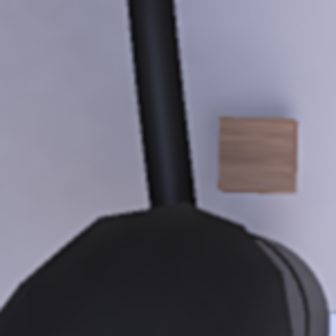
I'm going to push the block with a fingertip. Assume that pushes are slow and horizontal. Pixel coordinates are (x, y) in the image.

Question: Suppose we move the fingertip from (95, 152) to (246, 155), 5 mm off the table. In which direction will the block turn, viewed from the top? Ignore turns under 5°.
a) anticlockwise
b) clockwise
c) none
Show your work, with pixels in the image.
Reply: In the image, it goes mostly right.
The center of mass is at (258, 155).
The push's line passes through the center of mass.
Pushing right, through the center of mass, slides it with almost no turn.
Answer: c
